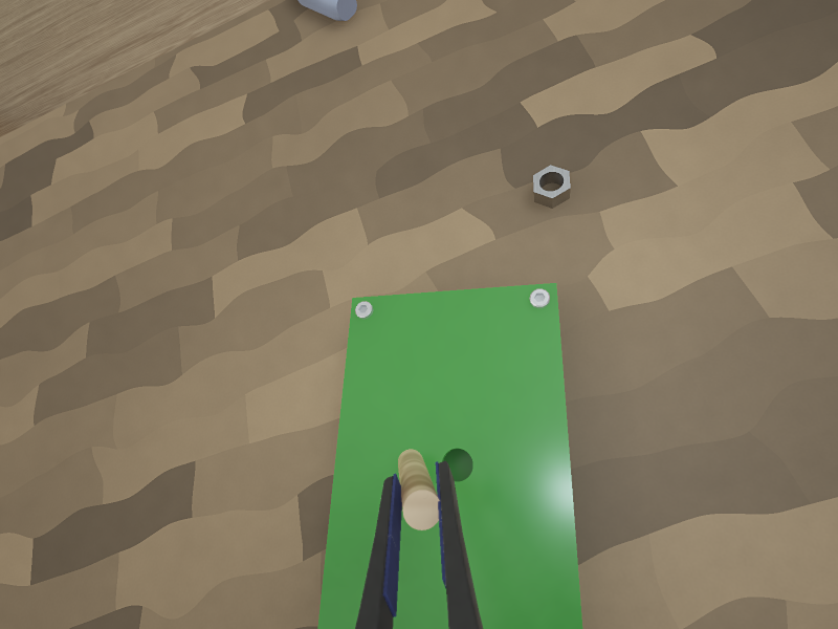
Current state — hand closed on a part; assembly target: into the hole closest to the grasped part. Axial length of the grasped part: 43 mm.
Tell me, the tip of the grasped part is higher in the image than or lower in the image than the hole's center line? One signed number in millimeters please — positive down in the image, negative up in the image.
-0.3
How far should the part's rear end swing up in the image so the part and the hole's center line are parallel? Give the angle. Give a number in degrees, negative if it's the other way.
+15
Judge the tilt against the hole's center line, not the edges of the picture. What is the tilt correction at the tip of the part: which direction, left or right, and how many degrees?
Right, 19°
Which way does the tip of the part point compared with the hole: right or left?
Left
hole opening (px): (457, 464)
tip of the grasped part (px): (410, 462)
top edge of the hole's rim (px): (456, 448)
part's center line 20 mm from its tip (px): (414, 479)
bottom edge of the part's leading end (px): (410, 475)
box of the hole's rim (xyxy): [441, 448, 472, 481]
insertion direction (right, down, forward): [0.26, 0.36, 0.89]
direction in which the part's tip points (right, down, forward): [-0.07, 0.12, 0.99]
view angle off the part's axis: 12°
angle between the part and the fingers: 24°
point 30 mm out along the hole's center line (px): (433, 456)
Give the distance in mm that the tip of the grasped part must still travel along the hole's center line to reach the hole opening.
Can't tell exactly from nearly end-on: roughly 3 to 18 mm. A side view would help.
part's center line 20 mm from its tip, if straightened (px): (387, 457)
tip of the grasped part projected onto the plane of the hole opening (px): (418, 464)
